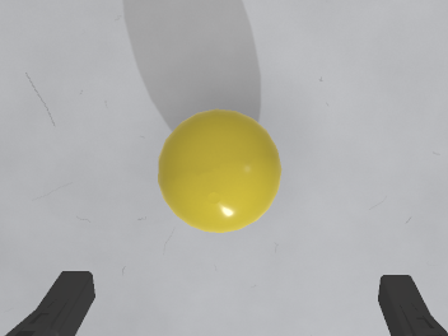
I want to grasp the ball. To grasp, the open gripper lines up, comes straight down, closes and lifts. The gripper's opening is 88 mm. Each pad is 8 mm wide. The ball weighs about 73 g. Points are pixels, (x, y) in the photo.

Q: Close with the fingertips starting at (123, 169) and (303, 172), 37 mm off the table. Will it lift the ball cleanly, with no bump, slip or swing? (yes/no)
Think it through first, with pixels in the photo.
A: Way in: clear.
The fingers overlap it by 24 mm from their tips.
Width at the pads: 58 mm
Once gripped, the pads press on it about 10° from head-on.
Weight: about 73 g
Center of mass: (220, 170), 3 mm horizontally from the middle of where it's gripped
The pads can hold that.
Answer: yes
